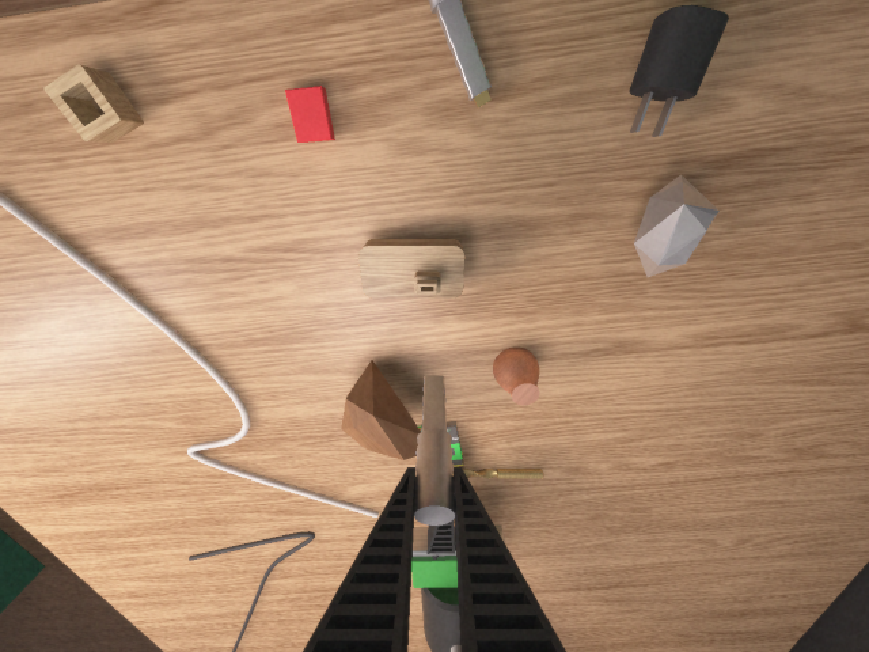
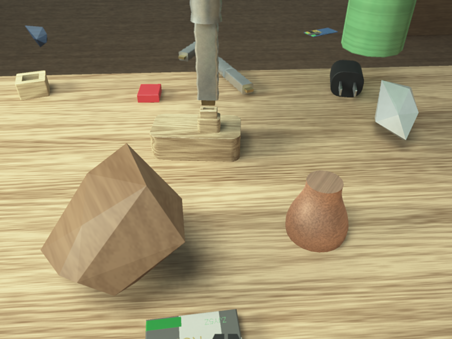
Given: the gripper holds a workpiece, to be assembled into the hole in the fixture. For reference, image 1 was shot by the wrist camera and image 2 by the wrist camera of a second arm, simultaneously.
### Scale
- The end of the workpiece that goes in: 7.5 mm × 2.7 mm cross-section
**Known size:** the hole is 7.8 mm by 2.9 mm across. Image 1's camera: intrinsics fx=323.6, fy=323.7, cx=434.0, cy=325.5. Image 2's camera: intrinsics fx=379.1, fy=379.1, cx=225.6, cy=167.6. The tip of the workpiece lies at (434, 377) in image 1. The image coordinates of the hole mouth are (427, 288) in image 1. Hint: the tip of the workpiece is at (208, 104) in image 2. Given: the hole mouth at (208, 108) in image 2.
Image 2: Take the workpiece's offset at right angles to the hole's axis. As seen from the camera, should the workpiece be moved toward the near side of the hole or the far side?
far
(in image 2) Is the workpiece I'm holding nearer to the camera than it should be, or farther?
It's nearer than it should be.
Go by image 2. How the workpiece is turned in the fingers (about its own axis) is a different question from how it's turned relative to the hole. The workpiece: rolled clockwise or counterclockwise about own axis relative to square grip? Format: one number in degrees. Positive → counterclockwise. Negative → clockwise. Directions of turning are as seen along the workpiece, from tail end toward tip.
0
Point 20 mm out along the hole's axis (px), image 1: (426, 302)
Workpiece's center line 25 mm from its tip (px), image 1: (434, 407)
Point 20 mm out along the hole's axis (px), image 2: (207, 81)
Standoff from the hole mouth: 26.0 mm
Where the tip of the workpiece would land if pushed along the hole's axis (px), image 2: (209, 143)
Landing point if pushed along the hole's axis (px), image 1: (434, 353)
